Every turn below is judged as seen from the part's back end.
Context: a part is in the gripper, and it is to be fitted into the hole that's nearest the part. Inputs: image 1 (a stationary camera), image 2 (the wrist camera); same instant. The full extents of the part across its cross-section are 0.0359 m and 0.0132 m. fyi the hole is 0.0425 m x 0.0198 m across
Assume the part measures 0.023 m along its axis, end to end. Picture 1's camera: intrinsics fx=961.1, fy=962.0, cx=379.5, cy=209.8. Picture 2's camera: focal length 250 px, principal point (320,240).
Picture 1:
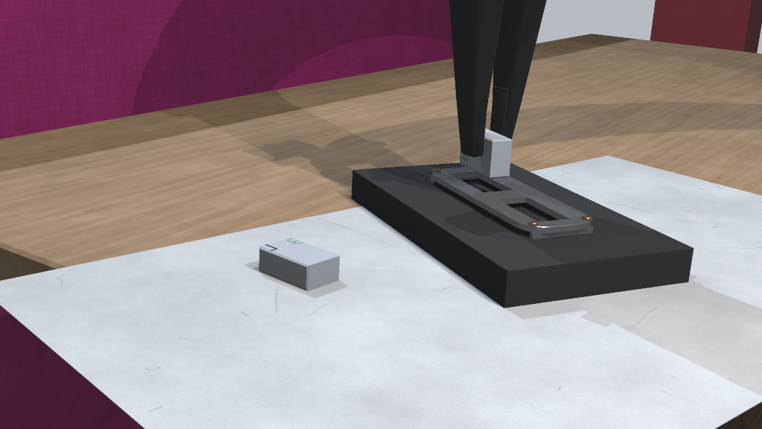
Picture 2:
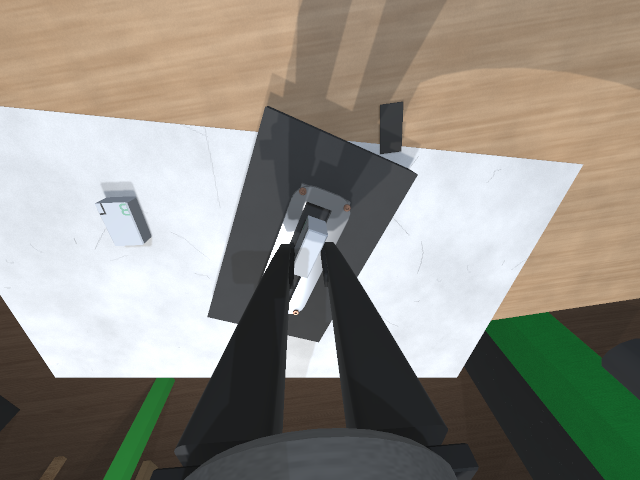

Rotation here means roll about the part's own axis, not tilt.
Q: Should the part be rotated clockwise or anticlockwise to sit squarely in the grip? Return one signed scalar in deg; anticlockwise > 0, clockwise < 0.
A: 23
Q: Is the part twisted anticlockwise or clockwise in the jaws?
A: Clockwise
